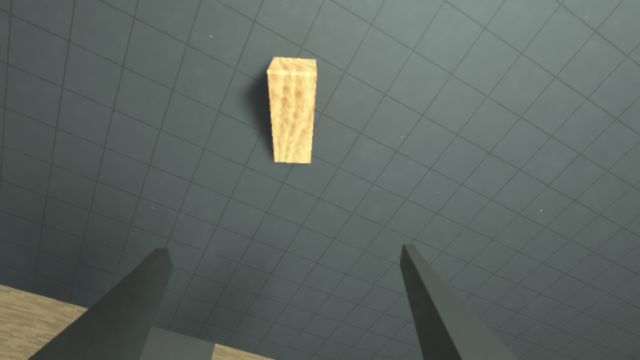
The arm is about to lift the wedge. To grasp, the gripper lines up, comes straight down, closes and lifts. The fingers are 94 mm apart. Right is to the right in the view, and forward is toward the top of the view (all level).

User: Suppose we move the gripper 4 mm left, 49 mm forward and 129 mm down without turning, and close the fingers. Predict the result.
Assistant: It's held firmly, and lifts cleanly.

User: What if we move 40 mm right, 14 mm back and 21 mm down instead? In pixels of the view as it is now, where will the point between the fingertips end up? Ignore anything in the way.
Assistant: [373, 245]

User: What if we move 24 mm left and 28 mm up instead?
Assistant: [210, 316]
